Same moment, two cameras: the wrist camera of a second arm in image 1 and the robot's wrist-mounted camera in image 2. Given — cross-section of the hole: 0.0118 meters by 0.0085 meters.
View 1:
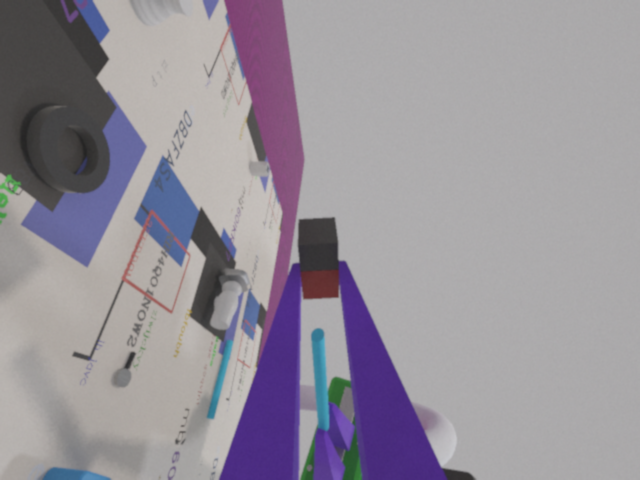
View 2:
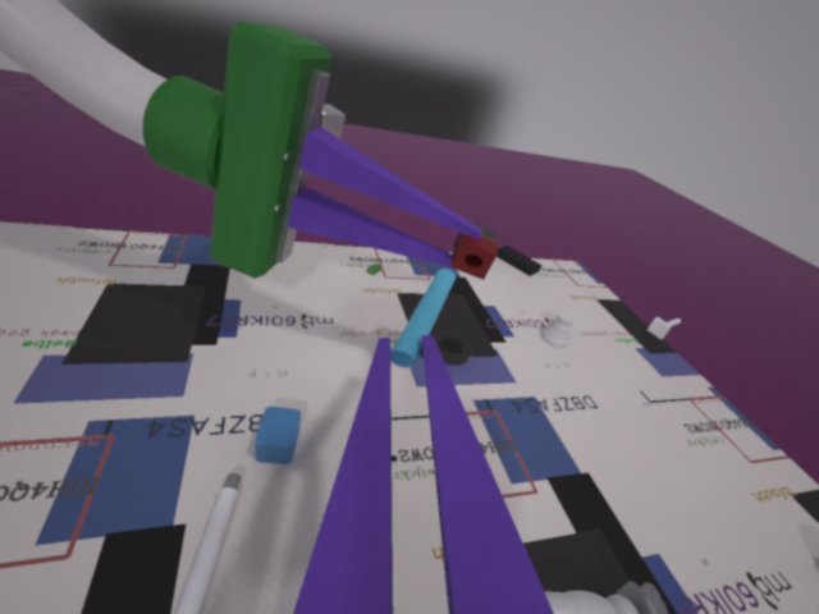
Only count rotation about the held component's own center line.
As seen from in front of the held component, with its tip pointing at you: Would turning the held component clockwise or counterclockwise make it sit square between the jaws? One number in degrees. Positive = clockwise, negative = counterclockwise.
13.2
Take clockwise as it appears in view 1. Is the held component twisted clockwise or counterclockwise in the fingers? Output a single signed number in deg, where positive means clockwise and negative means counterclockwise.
-13.2
